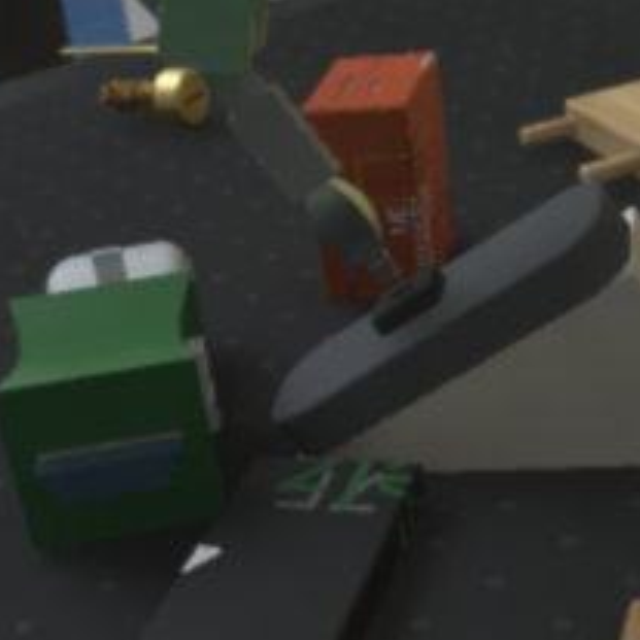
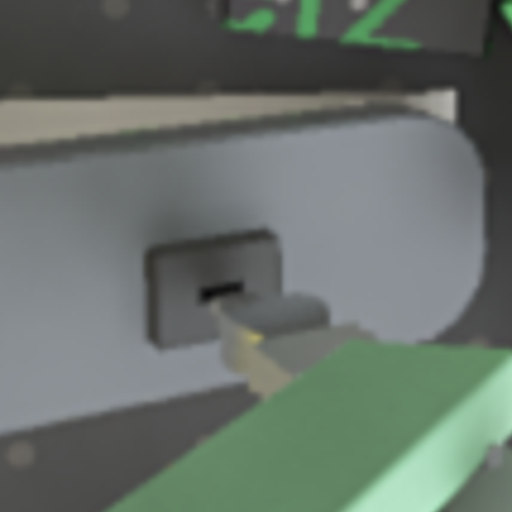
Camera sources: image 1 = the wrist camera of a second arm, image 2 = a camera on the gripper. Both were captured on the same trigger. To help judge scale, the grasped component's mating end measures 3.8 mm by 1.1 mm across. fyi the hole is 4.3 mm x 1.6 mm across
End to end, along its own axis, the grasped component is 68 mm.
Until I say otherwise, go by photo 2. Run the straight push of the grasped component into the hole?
Yes. It's lined up and straight, so push it straight in.

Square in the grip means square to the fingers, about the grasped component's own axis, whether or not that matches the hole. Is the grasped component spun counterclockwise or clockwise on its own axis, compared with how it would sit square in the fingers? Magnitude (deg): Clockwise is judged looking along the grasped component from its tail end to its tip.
Unclear from this view: somewhere between 8° clockwise and 21° counterclockwise. I'd look again from closer, or from another side.
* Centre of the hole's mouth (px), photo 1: (401, 291)
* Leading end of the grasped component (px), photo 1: (392, 279)
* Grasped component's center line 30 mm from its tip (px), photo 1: (275, 133)
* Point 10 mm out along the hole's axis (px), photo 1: (364, 244)
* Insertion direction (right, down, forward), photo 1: [0.61, 0.72, 0.33]
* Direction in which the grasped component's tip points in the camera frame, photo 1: [0.61, 0.72, 0.33]
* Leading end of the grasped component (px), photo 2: (229, 299)
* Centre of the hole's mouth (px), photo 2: (220, 292)
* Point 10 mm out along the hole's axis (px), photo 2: (255, 319)
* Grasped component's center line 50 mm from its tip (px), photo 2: (459, 470)
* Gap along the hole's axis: 0.3 cm
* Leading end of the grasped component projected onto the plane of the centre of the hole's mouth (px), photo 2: (220, 292)
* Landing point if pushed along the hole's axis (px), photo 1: (401, 291)

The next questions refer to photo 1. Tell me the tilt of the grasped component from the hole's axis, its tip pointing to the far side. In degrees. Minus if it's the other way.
0
